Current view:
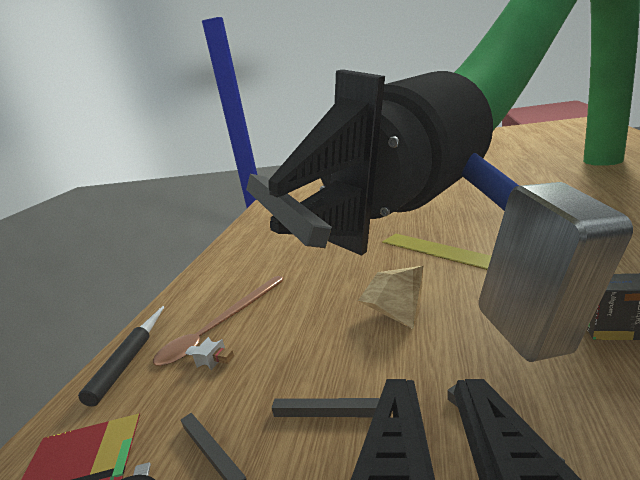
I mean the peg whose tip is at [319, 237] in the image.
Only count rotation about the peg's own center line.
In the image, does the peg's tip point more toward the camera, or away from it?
Toward

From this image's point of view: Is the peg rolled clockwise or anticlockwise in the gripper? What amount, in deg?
Clockwise, 19.3 degrees

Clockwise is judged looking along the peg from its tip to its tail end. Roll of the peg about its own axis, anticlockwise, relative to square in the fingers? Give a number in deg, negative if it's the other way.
-19.3
